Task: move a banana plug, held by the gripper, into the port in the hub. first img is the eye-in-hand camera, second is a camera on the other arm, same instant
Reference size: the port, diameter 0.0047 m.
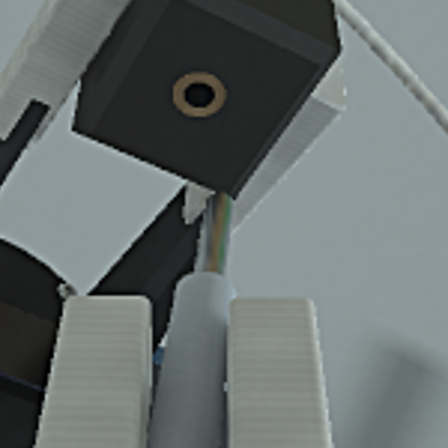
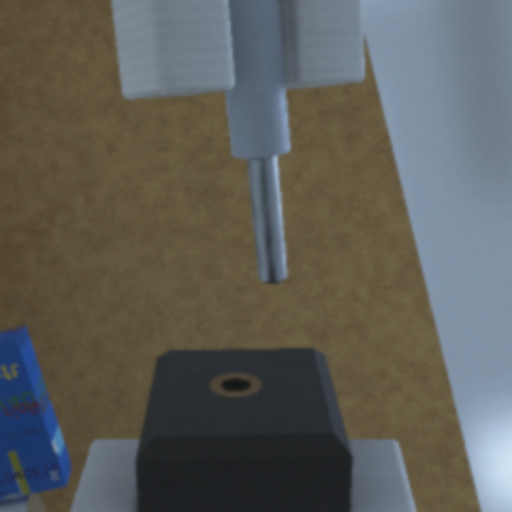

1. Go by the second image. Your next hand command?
Tilt the banana plug's rear end 5 deg right and 2 deg to the far side, pivoting on its tip. Move the banana plug 6 mm left and 3 mm to the far side. Then guide it straight in.
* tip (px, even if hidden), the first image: (220,201)
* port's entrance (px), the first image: (199,94)
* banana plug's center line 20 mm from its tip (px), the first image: (204,305)
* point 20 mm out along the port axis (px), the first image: (196,179)
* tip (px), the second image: (273,280)
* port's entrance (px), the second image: (235,385)
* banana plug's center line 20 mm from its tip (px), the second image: (259,136)
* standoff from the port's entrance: 18 mm
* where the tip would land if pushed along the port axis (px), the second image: (272,394)
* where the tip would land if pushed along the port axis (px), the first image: (220,124)
